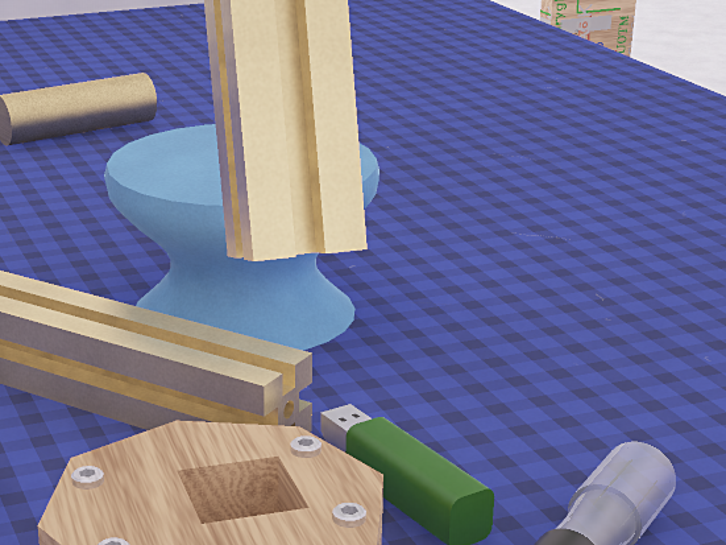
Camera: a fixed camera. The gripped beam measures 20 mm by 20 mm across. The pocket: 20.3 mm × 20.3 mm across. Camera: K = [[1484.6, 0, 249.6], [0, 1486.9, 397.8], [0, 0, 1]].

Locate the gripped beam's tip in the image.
(295, 252)

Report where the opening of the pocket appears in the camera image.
(241, 488)

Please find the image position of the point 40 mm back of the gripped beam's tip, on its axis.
(275, 19)

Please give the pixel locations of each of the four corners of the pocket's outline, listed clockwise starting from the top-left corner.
(176, 470), (278, 456), (309, 507), (201, 523)

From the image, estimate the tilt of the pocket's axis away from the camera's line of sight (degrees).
60 degrees

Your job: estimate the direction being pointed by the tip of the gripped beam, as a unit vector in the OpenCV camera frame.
[0.09, 0.98, 0.16]

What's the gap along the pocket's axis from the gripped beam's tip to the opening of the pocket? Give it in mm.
45.9 mm

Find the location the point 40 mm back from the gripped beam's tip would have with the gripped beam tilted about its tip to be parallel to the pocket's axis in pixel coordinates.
(295, 23)

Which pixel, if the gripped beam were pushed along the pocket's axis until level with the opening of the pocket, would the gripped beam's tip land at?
(294, 480)

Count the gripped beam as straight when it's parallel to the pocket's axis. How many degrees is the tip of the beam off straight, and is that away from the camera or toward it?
18°, toward the camera

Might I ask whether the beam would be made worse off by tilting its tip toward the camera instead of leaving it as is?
Yes

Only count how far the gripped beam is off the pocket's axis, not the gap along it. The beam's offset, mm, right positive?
10.1 mm

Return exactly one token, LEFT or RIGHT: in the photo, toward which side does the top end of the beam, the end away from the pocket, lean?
LEFT

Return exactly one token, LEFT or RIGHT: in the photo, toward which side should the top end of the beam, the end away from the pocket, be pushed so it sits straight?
RIGHT

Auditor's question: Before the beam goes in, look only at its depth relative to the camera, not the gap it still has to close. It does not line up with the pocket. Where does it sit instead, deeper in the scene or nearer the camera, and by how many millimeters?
Deeper in the scene, 3.1 mm

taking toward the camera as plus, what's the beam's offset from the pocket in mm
-3.1 mm
